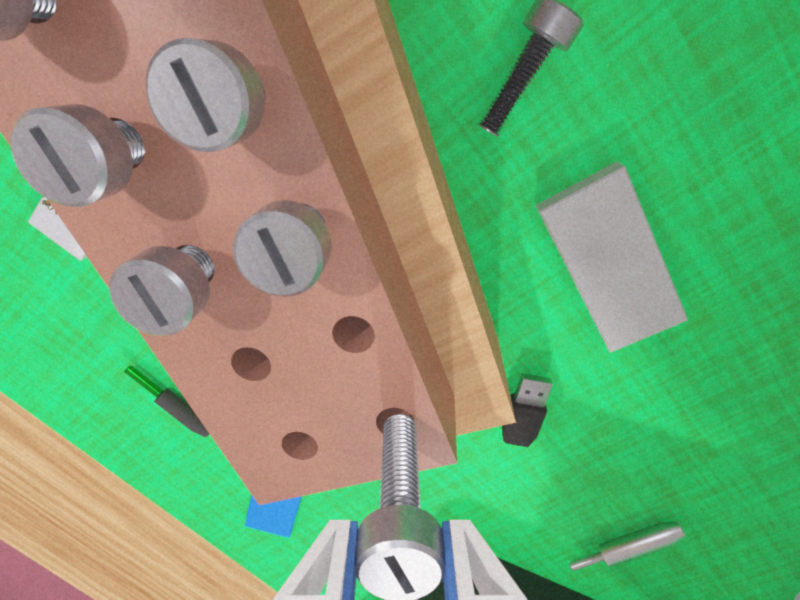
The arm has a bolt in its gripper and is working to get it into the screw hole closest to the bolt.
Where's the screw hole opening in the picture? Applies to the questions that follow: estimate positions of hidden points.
(395, 423)
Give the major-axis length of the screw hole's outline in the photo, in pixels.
39 px
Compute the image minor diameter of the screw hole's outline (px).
30 px
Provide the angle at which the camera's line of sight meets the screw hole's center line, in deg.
42°
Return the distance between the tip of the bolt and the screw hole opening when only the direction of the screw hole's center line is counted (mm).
1.5 mm
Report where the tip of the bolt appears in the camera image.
(400, 426)
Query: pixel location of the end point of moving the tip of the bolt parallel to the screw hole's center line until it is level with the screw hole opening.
(400, 422)
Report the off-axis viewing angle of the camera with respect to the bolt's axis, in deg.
41°
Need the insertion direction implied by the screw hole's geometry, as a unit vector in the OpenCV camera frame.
[0.08, -0.45, 0.89]
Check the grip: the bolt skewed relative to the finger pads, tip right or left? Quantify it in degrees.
0°
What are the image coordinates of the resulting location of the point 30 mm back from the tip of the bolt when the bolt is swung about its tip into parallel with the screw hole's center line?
(387, 541)
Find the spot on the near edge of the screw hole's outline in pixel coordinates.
(397, 407)
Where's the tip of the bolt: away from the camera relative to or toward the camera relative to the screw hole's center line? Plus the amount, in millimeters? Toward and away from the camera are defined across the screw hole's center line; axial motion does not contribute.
toward, 0.5 mm
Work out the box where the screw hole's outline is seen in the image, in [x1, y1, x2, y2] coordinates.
[375, 407, 414, 437]
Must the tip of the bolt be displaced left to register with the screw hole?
yes
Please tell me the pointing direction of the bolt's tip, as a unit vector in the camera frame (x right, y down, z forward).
[0.00, -0.44, 0.90]
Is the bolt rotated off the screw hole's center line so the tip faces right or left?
left
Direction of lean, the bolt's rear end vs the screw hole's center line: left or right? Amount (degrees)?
right, 4°
